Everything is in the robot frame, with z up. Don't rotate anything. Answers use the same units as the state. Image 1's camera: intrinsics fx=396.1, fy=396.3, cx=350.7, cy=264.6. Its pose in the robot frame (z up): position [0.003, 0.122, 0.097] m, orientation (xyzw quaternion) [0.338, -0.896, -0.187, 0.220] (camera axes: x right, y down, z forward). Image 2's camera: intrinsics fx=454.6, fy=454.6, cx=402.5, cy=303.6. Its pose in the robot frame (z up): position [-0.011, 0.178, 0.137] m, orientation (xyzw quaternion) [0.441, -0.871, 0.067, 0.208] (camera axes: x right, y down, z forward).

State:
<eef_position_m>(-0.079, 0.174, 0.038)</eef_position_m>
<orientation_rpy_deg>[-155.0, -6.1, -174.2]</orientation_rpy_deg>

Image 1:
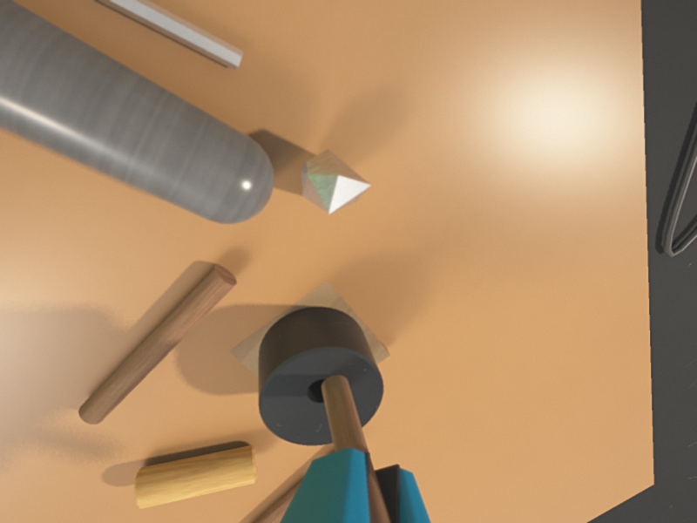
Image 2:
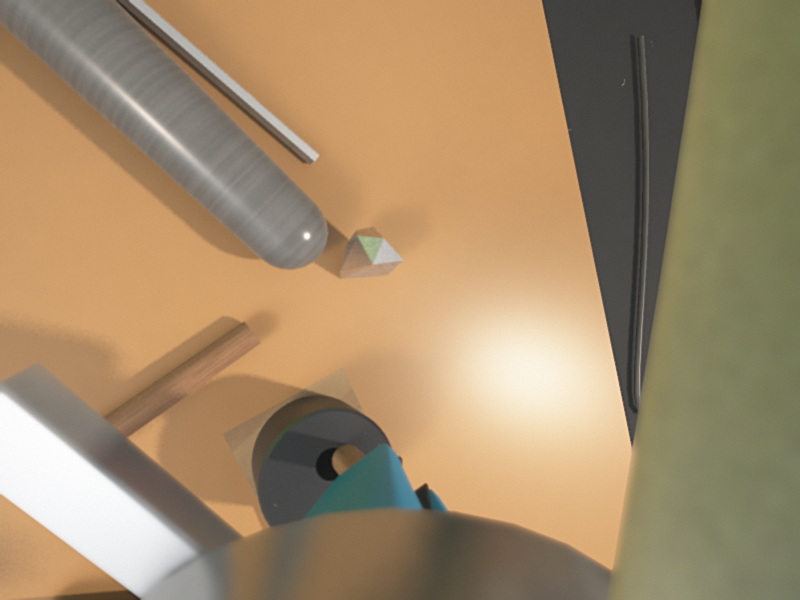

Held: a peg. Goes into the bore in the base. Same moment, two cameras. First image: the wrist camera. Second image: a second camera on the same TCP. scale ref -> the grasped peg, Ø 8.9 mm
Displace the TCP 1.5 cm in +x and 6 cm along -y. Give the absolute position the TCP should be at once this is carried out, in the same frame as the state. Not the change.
(-0.064, 0.114, 0.038)
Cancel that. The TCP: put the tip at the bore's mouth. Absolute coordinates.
(-0.077, 0.178, 0.038)
